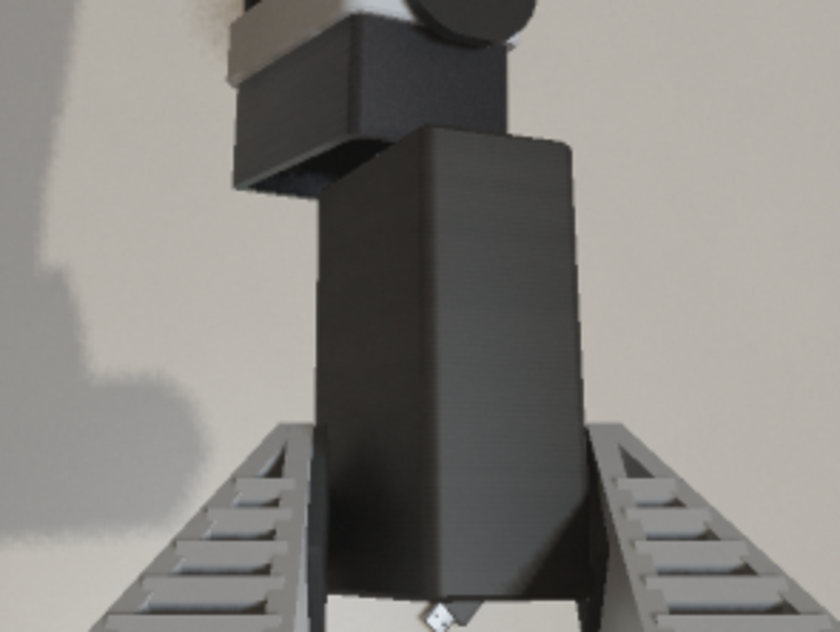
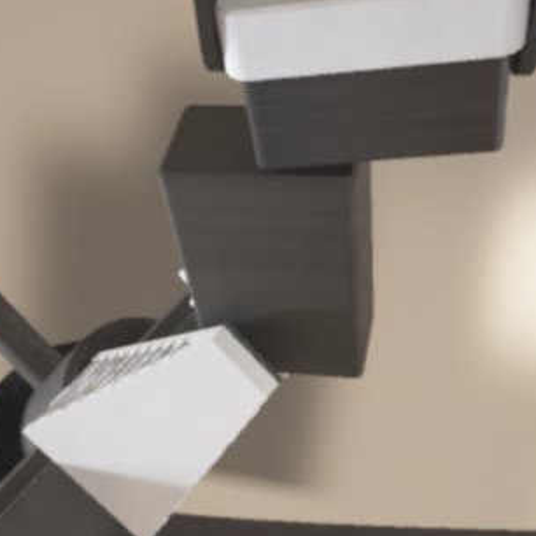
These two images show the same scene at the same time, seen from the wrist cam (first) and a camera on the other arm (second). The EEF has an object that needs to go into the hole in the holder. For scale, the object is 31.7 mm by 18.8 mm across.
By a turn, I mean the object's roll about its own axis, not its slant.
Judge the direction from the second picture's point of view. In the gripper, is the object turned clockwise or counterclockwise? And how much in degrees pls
24 deg counterclockwise
